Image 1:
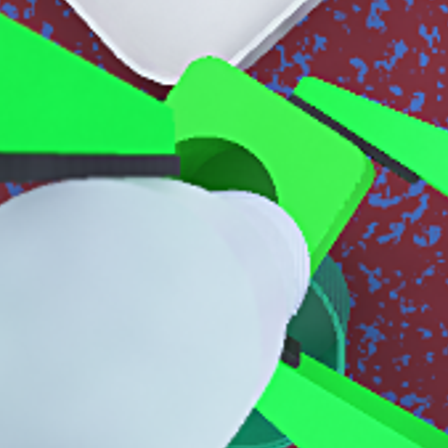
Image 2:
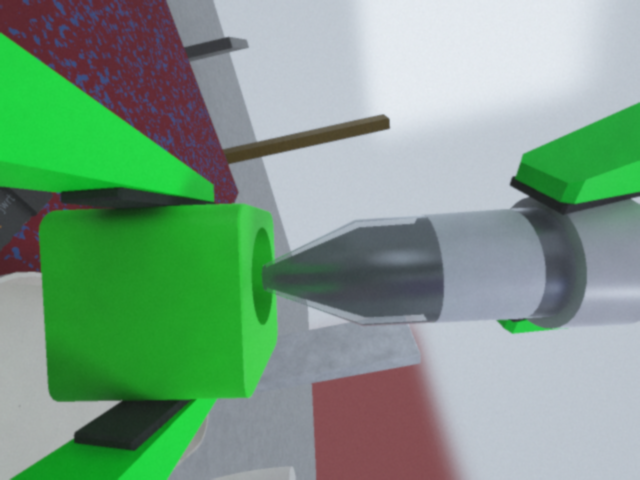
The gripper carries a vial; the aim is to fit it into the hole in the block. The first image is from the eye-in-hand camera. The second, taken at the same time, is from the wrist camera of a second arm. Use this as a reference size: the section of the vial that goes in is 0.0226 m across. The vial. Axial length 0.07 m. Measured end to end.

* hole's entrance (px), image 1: [205, 208]
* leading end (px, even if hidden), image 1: [258, 253]
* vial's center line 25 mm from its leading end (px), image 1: [223, 272]
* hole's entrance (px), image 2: [264, 275]
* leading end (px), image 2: [264, 277]
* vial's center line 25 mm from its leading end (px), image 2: [379, 270]
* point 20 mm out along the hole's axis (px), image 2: [341, 272]
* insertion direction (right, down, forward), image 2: [-1.00, 0.04, 0.03]
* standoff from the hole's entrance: 2.9 mm
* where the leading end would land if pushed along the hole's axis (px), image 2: [251, 277]
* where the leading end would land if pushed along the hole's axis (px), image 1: [261, 251]

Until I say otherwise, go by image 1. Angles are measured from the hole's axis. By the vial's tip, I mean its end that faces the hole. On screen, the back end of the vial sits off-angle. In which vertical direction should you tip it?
Up

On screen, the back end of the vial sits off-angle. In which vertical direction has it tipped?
Down

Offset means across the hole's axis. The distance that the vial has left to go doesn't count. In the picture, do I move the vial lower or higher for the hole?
Move it higher in the picture.

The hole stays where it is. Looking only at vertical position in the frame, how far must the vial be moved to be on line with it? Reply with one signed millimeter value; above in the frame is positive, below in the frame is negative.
+7.6 mm
